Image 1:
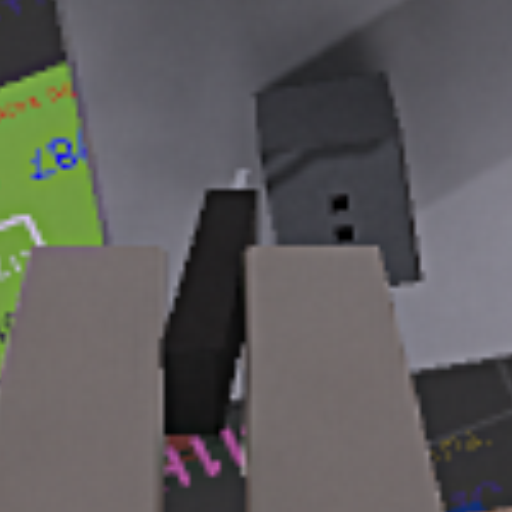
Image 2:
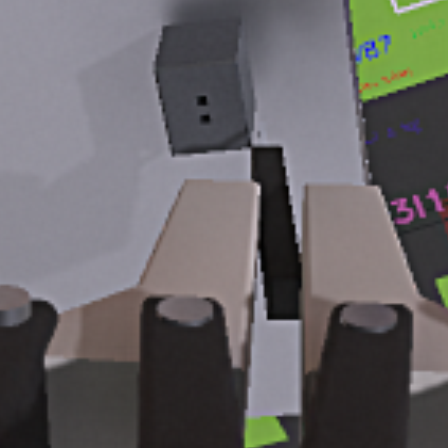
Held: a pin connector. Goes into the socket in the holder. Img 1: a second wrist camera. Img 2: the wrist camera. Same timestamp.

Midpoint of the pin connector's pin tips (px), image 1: [243, 189]
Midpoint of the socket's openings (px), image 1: [342, 219]
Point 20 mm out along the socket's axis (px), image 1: [364, 351]
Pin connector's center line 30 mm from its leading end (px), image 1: [193, 384]
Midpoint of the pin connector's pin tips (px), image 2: [261, 132]
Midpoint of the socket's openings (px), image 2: [203, 110]
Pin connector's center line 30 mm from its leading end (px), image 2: [284, 292]
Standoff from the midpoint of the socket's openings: 0.2 mm
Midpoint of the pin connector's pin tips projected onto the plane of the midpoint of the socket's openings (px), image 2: [261, 131]
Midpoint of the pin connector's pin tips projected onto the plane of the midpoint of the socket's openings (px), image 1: [243, 187]

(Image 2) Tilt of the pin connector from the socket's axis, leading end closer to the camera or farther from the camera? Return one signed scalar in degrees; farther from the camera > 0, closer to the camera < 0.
-1

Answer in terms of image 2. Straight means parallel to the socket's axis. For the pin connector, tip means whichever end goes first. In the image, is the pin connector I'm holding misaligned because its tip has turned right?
No

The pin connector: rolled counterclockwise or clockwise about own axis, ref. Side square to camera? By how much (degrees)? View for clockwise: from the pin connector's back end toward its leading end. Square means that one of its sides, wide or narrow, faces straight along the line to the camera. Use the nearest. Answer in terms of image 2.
Unclear from this view: probably between 32 degrees clockwise and 1 degree counterclockwise. I'd look again from closer, or from another side.

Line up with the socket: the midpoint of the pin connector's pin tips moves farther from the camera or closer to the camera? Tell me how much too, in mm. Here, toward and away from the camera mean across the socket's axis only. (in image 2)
Closer, 2.0 mm

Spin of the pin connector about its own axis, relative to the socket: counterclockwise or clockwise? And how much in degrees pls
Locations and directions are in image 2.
Unclear from this view: somewhere between 25 degrees clockwise and 5 degrees counterclockwise. I'd look again from closer, or from another side.

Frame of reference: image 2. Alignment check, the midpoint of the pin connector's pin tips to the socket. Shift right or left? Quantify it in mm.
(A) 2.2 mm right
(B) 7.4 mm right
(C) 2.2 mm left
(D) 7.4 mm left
D

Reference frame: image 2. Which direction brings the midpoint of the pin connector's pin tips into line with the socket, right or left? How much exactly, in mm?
Left, 7.4 mm

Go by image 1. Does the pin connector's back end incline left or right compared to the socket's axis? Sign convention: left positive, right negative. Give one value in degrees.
+7

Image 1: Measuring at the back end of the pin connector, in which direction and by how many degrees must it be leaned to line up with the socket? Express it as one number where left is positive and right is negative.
-7°

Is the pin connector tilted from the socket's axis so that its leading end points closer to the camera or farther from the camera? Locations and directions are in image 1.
Farther

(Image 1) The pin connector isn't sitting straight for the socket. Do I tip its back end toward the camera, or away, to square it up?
Away
